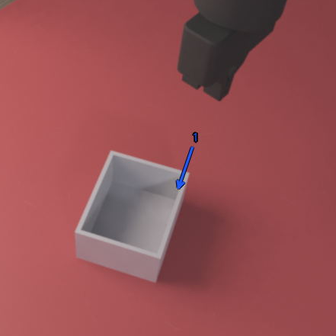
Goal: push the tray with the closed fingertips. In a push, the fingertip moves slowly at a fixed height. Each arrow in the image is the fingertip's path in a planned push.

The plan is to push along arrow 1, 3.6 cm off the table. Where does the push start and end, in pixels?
From [192, 147] to [178, 187]

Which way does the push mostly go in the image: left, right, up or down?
down

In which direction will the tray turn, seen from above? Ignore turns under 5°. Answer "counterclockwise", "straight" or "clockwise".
clockwise
